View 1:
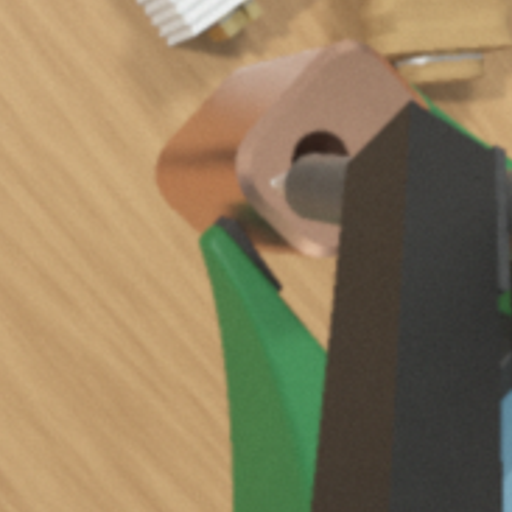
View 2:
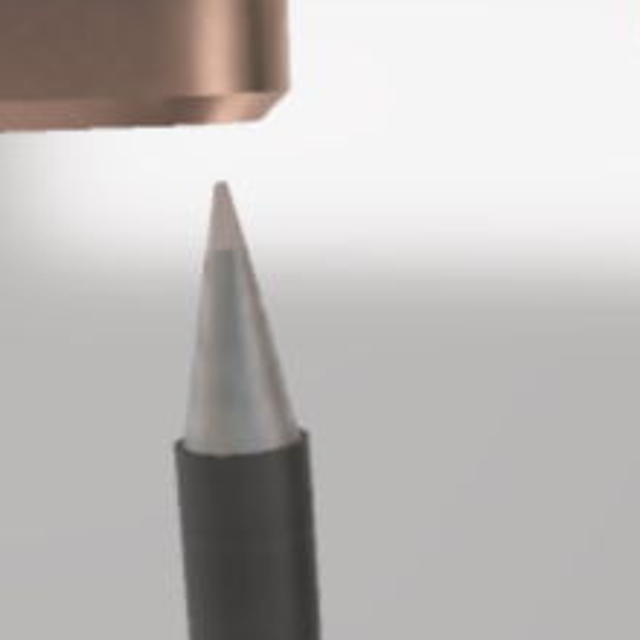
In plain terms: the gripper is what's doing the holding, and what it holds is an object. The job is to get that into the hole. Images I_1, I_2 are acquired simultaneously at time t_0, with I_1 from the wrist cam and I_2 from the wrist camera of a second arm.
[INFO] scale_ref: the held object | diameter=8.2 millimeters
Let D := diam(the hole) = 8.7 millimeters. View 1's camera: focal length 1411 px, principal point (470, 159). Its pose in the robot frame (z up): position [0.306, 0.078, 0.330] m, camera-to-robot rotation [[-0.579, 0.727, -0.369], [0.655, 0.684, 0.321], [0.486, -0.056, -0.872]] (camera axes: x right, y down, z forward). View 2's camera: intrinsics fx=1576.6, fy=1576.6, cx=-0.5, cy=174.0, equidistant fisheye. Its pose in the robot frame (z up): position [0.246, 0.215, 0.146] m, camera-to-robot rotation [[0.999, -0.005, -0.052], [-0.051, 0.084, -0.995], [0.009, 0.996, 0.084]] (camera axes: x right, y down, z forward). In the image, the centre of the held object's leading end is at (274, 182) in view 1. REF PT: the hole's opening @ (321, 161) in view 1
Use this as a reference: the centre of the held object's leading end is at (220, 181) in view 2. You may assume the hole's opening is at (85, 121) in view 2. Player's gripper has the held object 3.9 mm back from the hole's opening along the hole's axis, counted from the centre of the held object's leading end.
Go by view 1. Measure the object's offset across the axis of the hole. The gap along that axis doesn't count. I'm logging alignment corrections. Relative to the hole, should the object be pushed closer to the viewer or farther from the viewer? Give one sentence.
It should be pushed farther from the viewer.
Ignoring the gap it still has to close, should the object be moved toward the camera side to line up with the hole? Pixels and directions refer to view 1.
No
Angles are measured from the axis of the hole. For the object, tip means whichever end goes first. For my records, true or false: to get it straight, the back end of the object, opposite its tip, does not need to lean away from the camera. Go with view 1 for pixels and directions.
False
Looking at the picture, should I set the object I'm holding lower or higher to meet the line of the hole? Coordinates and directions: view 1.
higher
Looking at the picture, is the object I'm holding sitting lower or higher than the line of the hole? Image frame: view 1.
lower
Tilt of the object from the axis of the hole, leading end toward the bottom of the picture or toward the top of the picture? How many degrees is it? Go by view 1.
3° up
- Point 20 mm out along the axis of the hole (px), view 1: (382, 157)
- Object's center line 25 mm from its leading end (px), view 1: (344, 191)
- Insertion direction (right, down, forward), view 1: [-0.48, 0.03, 0.88]
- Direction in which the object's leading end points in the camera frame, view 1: [-0.45, -0.03, 0.89]
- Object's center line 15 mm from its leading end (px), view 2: (241, 433)
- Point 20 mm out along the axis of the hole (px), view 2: (95, 473)
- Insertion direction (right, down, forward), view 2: [-0.04, -1.00, -0.07]
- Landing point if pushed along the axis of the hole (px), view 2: (218, 113)
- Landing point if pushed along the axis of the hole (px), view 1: (263, 182)
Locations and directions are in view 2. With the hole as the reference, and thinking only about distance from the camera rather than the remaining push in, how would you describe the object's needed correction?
Closer to the camera
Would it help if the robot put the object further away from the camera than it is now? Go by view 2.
No
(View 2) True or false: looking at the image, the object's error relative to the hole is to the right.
True
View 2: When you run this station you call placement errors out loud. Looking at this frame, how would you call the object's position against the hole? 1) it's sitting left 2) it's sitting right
2
